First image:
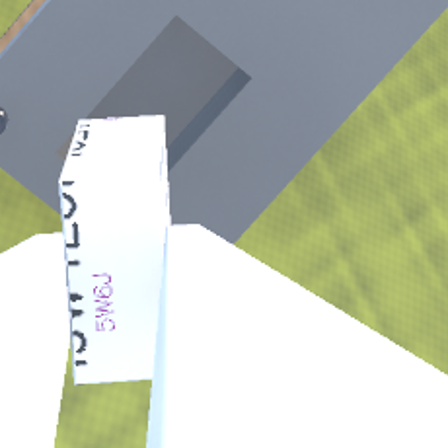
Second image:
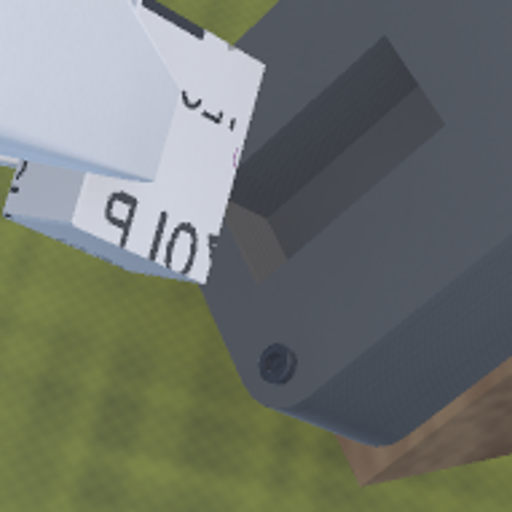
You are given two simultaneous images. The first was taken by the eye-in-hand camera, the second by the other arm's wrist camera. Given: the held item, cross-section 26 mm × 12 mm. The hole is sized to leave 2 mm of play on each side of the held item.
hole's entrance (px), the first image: [153, 116]
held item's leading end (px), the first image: [127, 203]
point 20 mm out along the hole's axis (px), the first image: [148, 166]
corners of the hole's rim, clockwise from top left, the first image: [176, 14], [252, 78], [130, 214], [54, 154]
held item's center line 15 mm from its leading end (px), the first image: [120, 256]
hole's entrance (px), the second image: [321, 160]
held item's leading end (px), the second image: [198, 170]
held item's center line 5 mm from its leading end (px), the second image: [170, 155]
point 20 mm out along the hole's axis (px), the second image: [214, 101]
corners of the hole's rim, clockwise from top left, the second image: [211, 191], [384, 34], [445, 124], [257, 286]
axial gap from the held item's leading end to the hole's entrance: 16 mm
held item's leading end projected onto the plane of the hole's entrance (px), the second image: [283, 213]
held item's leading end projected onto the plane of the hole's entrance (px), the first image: [133, 159]

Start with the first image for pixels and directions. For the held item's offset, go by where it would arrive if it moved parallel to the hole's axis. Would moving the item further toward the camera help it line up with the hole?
Yes

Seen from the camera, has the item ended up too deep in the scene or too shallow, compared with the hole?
Too deep

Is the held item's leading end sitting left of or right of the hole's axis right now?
left

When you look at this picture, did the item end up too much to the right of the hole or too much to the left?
left

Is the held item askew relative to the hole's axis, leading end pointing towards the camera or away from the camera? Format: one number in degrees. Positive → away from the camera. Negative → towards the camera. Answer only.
0.0

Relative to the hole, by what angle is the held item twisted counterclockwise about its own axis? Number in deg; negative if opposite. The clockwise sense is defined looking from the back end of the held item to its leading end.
43.8
